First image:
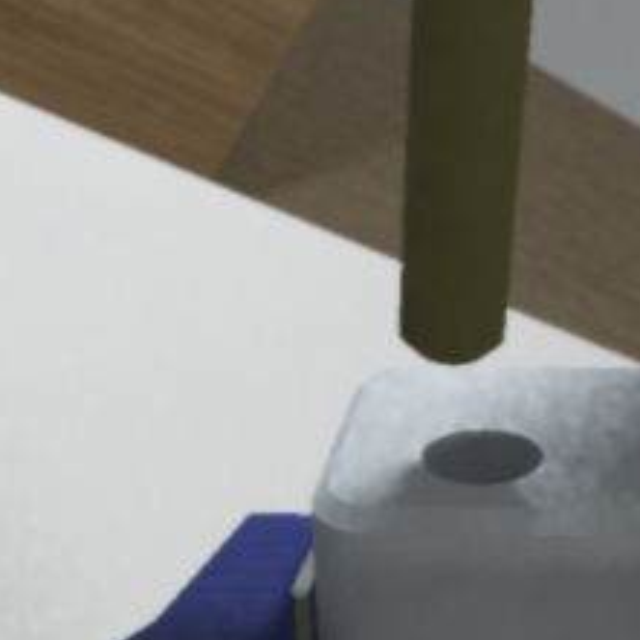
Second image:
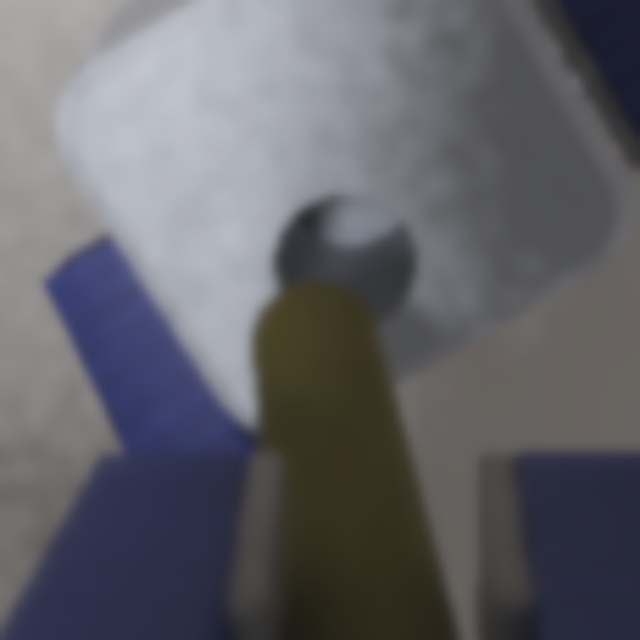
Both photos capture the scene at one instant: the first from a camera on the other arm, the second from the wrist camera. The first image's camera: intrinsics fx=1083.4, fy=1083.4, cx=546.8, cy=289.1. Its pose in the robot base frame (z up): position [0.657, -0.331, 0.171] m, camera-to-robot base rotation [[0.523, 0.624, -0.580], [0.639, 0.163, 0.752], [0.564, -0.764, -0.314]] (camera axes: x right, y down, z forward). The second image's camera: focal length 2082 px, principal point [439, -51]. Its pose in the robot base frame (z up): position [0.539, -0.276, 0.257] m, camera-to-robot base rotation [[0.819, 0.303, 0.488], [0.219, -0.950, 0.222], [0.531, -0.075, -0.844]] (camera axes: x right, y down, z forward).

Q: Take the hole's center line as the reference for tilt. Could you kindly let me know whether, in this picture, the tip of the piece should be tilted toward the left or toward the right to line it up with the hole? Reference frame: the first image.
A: The tip should be tilted toward the right.
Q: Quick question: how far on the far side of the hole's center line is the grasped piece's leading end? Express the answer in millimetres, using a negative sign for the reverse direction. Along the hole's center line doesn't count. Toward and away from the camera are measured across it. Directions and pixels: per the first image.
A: 0
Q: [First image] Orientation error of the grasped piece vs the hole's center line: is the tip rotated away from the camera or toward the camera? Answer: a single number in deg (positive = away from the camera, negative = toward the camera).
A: 4.7
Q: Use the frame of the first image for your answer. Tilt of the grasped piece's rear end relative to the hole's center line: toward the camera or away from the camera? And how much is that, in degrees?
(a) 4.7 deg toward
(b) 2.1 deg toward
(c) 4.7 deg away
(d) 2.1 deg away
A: a
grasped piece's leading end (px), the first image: [450, 350]
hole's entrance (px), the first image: [482, 455]
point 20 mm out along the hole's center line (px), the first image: [482, 219]
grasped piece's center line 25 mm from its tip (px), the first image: [470, 30]
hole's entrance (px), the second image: [345, 264]
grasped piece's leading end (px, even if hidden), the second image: [313, 333]
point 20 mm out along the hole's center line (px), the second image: [339, 369]
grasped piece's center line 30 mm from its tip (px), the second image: [353, 552]
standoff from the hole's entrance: 9 mm
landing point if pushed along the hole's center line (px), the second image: [317, 286]
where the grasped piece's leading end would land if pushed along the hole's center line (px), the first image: [451, 457]
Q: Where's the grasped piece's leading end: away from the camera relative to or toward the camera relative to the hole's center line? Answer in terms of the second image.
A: away
